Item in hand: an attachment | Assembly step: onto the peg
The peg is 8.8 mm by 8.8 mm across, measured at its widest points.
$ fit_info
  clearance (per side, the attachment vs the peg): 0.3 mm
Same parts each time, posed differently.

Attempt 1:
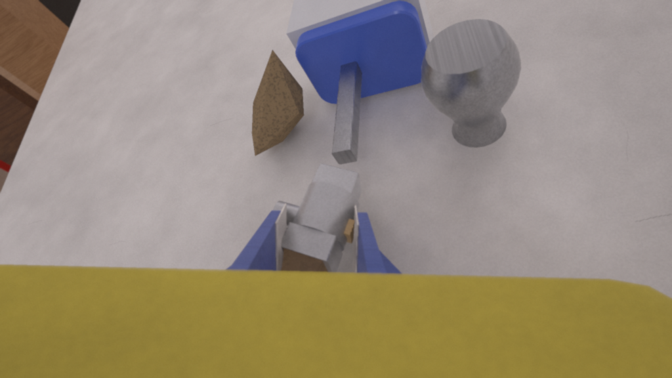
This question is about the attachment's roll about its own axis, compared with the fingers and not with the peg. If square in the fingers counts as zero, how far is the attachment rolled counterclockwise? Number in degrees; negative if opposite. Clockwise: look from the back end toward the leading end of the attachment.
7.5

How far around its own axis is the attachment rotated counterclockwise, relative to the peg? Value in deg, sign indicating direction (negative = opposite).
-17.3

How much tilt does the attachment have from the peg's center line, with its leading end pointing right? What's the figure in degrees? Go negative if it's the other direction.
15.1

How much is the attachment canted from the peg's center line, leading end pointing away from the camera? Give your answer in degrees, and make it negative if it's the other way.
-6.5

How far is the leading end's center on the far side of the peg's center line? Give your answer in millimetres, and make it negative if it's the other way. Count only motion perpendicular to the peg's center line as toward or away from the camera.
1.5
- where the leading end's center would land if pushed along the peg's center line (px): (342, 159)

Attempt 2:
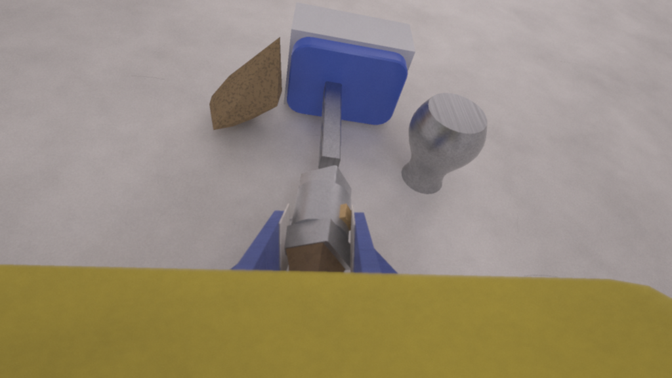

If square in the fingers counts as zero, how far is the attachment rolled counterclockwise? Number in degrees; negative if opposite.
25.0

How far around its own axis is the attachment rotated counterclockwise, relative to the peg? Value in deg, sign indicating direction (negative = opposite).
35.0

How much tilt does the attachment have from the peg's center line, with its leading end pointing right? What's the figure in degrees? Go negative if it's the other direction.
3.7

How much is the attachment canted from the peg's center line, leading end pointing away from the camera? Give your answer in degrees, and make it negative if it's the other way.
0.2

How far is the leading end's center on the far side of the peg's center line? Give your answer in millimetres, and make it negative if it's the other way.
1.4
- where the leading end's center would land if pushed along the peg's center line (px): (327, 166)

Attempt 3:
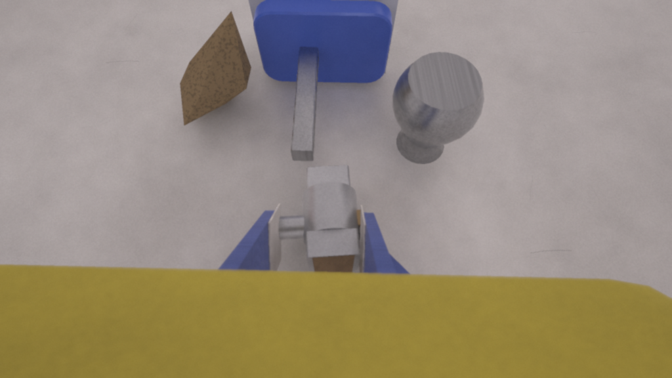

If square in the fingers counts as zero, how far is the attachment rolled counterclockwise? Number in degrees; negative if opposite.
0.1

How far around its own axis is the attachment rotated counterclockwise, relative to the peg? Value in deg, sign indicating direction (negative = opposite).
0.0

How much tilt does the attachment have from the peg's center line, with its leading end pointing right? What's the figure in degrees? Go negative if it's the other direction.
-4.9

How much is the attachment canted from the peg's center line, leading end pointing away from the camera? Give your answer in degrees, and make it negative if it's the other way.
3.3

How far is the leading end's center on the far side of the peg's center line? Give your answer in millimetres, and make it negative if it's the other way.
6.2
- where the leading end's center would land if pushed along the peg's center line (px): (328, 164)
